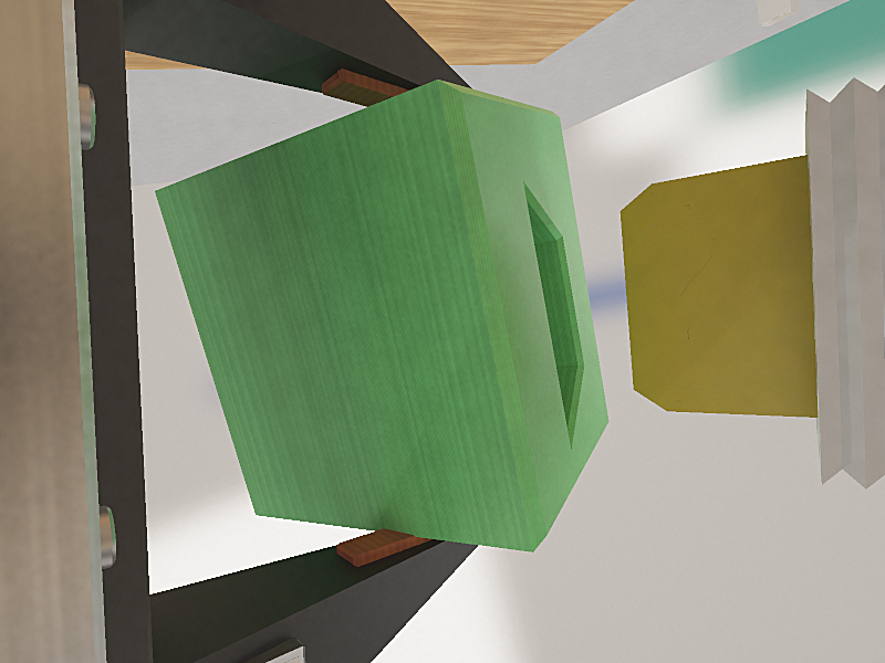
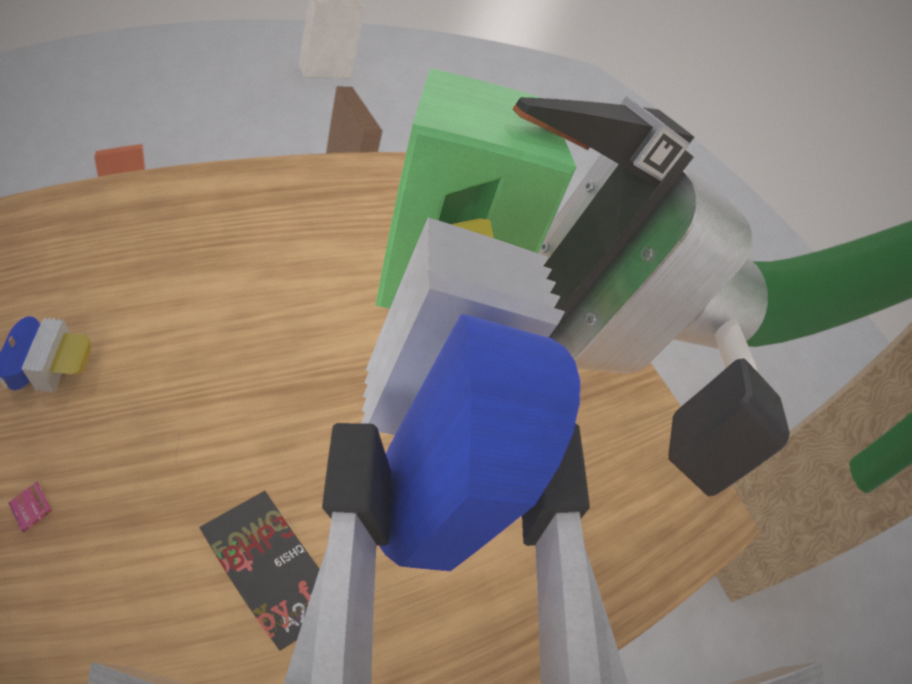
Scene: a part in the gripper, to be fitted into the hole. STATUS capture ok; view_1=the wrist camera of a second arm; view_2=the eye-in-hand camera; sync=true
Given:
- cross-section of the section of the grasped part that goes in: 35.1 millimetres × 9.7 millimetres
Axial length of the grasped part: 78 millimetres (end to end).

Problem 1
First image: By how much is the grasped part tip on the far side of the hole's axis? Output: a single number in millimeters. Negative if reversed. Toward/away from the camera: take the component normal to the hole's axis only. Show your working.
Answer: The first image: tip at x=633, y=299, hole at x=561, y=311
The second image: tip at x=445, y=256, hole at x=457, y=235
Let g be the gap along the axis, d the offset away from the first image's camera, and s the offset downward in the first image
s ≈ -0.6 mm
In the first image it looks 11.7 mm out along the axis: 0.95 g + 0.32 d = 11.7
In the second image it looks -3.2 mm across the axis (right is positive): -0.92 d + 0.4 s = -3.2
Solving: g = 11.2 mm, d = 3.2 mm
Answer: 3.2
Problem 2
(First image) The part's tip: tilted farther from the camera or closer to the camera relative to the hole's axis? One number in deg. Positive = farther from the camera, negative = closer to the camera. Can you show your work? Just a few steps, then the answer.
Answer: If it were straight, the part would be seen about 79° from end-on
It's seen about 76° from end-on
Its rear end leans 79 - 76 = 3° closer to the camera, so its tip points farther from the camera
Answer: 3
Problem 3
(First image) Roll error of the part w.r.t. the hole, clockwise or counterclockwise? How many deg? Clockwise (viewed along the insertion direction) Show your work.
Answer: Across its tip, its midline runs from x=627, y=214 to x=639, y=382
Matched to the hole, that would run from x=623, y=215 to x=641, y=379
So it's rolled about 8° clockwise
Answer: Clockwise, 8°
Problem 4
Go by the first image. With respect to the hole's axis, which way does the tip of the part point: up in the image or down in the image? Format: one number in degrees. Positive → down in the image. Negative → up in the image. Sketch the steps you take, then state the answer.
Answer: Tip at x=633, y=299
30 mm back along its center line: x=861, y=283
If it were straight, that would be at x=859, y=273
The difference has a component of 9.9 px down in the image
At about 7.34 px/mm, that's 9.9 / 7.34 = 1.3 mm
Its rear end leans asin(1.3 / 30) = 2° that way, so its tip points up in the image
Answer: -2
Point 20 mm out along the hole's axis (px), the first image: x=688, y=297
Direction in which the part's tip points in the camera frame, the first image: [-0.83, 0.03, 0.56]
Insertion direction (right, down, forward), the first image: [-0.85, 0.08, 0.51]
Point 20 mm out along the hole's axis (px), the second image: x=455, y=279
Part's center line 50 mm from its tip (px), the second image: x=451, y=407
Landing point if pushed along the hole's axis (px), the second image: x=446, y=233
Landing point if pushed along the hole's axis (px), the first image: x=567, y=307
